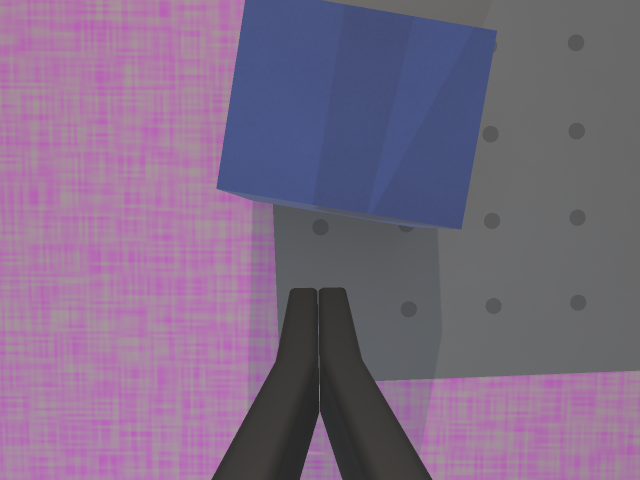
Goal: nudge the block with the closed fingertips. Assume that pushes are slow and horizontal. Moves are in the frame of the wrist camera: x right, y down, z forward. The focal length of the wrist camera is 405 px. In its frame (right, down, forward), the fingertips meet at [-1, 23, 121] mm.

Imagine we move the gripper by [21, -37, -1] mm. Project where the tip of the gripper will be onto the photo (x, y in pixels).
[389, 194]

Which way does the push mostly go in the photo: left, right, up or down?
up

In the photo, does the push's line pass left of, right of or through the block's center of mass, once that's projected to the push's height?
Right of it

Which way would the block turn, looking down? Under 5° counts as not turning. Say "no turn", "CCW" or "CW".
CCW

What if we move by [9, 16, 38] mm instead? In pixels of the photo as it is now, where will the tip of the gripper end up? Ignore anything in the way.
[341, 340]

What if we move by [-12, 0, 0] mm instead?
[278, 317]

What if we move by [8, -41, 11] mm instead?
[343, 185]
